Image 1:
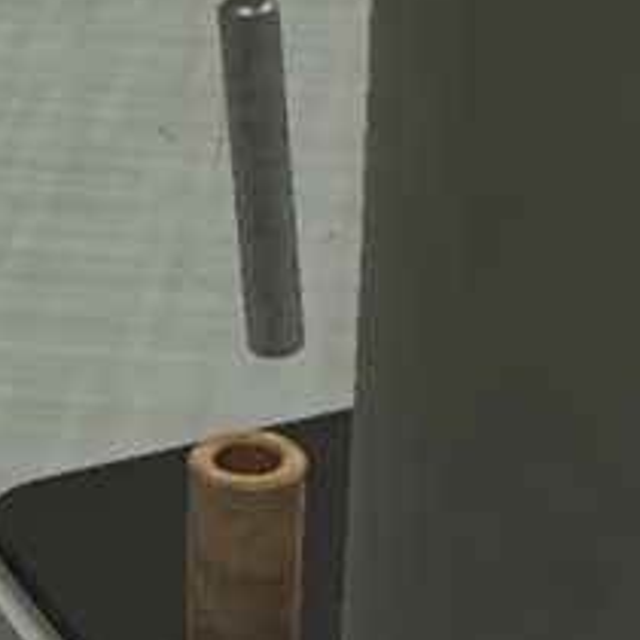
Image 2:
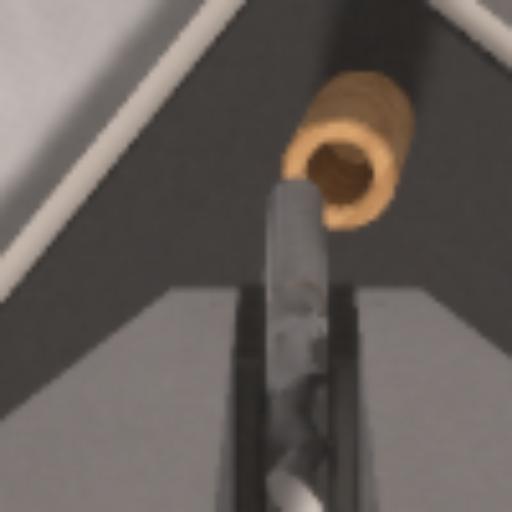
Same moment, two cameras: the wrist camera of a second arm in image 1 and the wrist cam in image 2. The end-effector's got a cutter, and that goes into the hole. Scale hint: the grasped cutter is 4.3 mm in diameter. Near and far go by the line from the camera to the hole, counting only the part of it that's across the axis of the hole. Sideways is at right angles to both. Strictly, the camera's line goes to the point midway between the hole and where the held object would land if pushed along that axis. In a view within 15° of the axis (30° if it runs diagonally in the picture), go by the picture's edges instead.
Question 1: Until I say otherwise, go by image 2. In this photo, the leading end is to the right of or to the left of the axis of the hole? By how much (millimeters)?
2.1 mm left
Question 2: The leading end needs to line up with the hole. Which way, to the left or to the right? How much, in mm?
2.1 mm right
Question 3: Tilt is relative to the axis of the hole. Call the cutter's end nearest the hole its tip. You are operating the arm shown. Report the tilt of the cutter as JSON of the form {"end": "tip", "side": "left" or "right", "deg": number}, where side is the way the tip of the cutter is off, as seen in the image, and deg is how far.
{"end": "tip", "side": "left", "deg": 7}
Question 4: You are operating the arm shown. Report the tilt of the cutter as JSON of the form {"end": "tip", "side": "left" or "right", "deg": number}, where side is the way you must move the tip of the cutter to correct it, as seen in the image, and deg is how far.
{"end": "tip", "side": "right", "deg": 7}
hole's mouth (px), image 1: (247, 455)
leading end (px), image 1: (276, 349)
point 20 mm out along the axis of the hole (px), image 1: (254, 218)
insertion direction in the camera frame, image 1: [-0.03, 0.84, 0.54]
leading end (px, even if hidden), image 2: (296, 203)
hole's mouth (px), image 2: (338, 174)
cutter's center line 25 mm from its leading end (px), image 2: (296, 304)
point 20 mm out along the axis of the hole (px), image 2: (308, 242)
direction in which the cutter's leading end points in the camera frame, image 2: [0.00, -0.17, 0.99]
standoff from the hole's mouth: 9.9 mm
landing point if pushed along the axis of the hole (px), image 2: (311, 171)
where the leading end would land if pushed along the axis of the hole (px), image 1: (272, 463)
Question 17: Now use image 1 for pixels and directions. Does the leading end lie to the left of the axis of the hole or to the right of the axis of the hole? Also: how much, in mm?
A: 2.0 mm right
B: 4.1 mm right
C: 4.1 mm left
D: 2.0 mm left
A
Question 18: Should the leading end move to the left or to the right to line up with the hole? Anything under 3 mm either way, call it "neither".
neither
